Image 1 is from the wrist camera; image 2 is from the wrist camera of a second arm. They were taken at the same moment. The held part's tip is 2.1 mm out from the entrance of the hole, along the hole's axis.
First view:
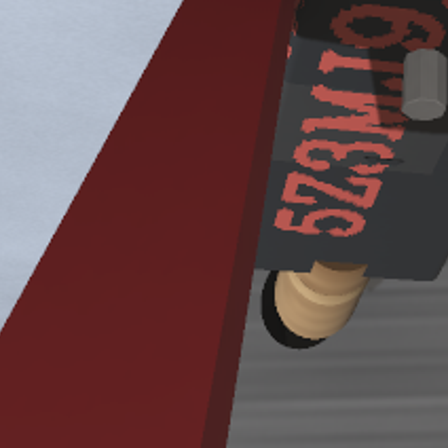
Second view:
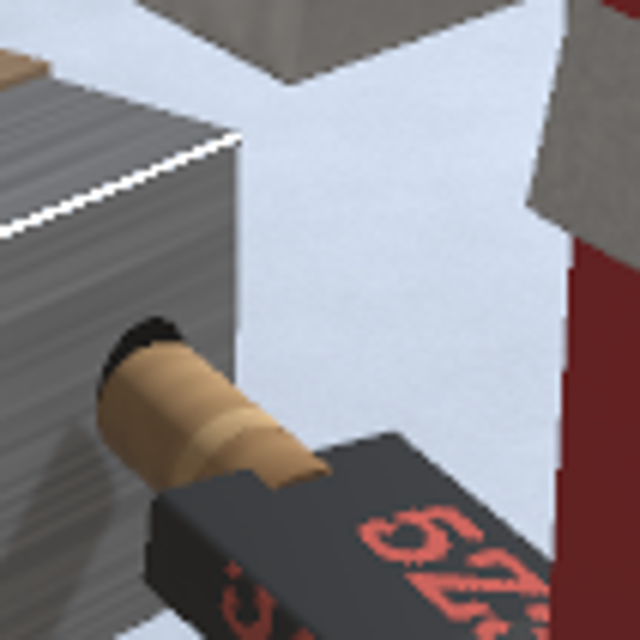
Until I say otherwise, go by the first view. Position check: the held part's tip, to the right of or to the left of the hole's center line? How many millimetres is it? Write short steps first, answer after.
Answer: Leading end at [316, 291], hole at [304, 296]
Gap along the axis ≈ 2.1 mm
Pushed straight in, it lands at [319, 295]
Its miss has a component of 14.5 px right
Scale that way ≈ 9.06 px/mm
Offset = 14.5 / 9.06 = 1.6 mm
Answer: 1.6 mm right
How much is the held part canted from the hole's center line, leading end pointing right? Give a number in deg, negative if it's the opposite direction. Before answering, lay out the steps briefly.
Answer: Leading end at [316, 291]
50 mm back along its center line: [411, 50]
If it were straight, that would be at [211, 125]
The difference has a component of 185.1 px right
At about 13.63 px/mm, that's 185.1 / 13.63 = 13.6 mm
Its back end leans asin(13.6 / 50) = 16° that way, so its leading end points left
Answer: -16
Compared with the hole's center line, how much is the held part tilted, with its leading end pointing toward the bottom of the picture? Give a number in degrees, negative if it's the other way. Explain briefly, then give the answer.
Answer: Leading end at [316, 291]
50 mm back along its center line: [411, 50]
If it were straight, that would be at [211, 125]
The difference has a component of 85.8 px toward the top of the picture
At about 13.98 px/mm, that's 85.8 / 13.98 = 6.1 mm
Its back end leans asin(6.1 / 50) = 7° that way, so its leading end points toward the bottom of the picture
Answer: 7
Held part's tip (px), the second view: [148, 399]
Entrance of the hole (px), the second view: [142, 383]
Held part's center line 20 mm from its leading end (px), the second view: [306, 538]
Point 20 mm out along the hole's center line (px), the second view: [362, 465]
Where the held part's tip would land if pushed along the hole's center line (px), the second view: [127, 391]
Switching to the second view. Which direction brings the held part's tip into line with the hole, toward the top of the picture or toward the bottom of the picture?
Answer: Up
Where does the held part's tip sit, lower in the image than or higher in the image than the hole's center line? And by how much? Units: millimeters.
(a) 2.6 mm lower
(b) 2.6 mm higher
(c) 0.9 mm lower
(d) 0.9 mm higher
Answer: c
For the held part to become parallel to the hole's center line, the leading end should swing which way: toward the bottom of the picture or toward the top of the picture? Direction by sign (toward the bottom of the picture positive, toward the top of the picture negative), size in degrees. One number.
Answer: 14
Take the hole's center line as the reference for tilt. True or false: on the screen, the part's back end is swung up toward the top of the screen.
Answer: False
